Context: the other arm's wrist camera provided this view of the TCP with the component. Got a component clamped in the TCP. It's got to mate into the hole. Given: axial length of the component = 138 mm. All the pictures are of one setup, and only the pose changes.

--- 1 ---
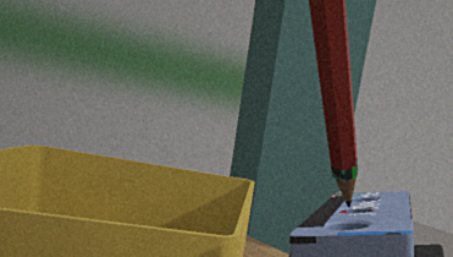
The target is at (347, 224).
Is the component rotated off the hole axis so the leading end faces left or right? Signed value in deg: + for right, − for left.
+3
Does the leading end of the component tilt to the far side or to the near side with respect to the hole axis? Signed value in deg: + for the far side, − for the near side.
+34
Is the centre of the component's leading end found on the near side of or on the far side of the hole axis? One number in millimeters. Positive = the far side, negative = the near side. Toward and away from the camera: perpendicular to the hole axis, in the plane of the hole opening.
+5
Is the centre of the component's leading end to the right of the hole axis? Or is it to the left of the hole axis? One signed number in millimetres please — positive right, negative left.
+1
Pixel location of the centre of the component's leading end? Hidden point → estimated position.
(349, 206)

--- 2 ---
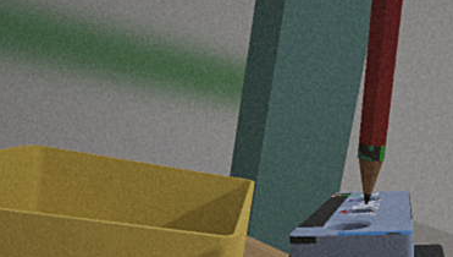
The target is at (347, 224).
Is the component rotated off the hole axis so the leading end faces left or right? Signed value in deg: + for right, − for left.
-7
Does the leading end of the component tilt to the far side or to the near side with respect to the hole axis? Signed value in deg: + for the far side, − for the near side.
+13
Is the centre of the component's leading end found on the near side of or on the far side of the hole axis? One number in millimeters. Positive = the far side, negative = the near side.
-7
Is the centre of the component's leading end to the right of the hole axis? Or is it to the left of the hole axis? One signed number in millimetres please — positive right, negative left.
+5
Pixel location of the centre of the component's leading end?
(366, 204)

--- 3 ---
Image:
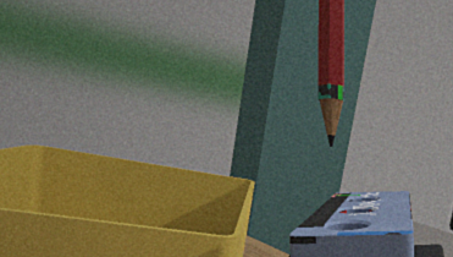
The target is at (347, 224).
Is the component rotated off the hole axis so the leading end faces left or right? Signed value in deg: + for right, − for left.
-3
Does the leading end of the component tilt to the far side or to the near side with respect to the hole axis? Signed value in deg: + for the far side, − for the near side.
-7
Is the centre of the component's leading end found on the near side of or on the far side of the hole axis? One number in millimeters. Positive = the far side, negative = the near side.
+5
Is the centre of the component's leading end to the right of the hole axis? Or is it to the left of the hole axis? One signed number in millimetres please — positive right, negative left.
-3
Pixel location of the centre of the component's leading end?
(331, 146)

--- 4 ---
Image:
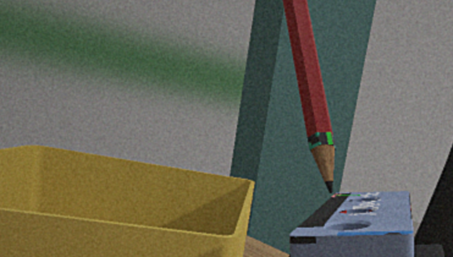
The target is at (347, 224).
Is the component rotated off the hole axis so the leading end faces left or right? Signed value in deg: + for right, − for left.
+8
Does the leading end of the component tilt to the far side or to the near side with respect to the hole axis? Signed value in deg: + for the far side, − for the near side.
-25
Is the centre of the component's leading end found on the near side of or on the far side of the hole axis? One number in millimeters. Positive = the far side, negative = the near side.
-2
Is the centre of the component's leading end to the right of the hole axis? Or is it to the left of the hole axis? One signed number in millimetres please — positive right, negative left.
-4
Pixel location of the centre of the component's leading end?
(330, 193)

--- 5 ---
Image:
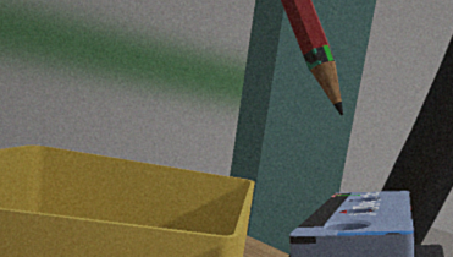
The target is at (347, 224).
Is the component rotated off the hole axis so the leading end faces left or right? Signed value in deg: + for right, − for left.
+19
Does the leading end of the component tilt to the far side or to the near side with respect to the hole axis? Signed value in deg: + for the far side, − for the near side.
-5
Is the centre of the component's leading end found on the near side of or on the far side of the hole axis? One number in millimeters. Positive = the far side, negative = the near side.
-5
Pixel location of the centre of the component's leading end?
(342, 115)

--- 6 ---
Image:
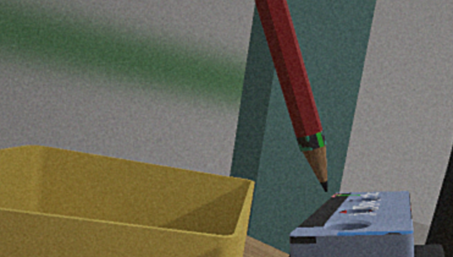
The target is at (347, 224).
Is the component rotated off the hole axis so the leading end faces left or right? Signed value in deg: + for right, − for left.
+12
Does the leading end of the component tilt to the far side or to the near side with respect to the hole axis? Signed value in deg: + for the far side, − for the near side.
+8
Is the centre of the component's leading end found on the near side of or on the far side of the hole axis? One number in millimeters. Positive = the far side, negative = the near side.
+2
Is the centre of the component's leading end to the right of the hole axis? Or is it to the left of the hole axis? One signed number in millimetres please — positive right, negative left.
-5
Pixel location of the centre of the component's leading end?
(326, 191)

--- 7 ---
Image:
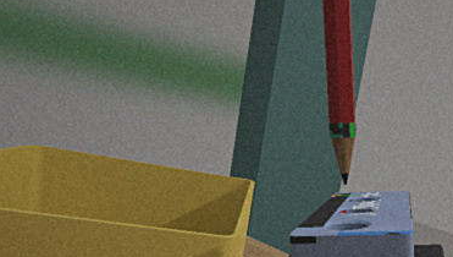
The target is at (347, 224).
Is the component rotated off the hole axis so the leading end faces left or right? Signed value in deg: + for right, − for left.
0
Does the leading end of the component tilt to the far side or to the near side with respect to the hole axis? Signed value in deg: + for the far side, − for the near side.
0
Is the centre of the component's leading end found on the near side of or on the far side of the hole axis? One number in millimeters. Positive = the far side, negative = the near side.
0
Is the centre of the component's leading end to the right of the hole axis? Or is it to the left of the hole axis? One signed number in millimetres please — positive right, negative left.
0
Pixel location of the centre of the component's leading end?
(345, 184)

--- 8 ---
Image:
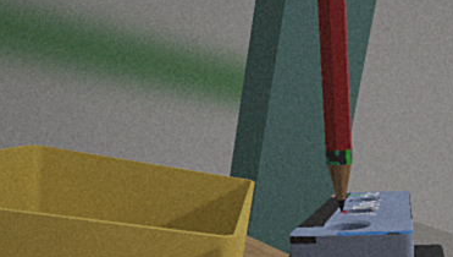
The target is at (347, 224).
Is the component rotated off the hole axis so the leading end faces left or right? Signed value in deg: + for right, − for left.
0
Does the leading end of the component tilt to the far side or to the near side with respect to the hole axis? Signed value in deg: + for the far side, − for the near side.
0
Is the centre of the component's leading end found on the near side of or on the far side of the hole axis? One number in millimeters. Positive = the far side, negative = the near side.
-1
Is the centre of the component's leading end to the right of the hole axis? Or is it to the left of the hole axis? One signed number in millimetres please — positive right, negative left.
-1
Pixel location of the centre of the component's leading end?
(341, 210)
